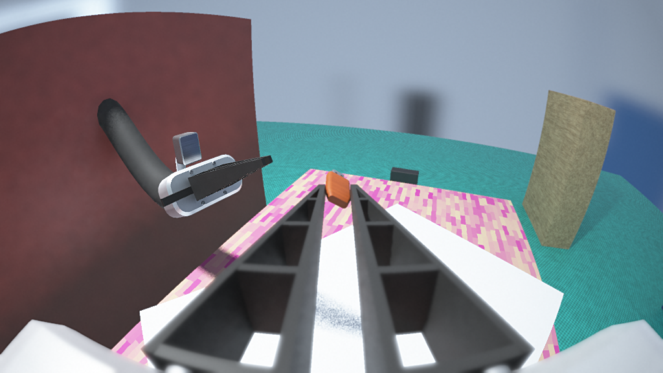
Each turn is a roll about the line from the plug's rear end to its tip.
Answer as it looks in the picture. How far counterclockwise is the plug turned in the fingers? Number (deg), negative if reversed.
-31
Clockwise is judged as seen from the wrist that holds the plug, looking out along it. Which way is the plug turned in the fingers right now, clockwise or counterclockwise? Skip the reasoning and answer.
Clockwise
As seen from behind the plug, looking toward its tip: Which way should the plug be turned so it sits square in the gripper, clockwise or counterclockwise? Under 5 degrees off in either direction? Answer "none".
Counterclockwise
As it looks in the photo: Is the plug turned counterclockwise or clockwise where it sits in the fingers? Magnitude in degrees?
31 degrees clockwise
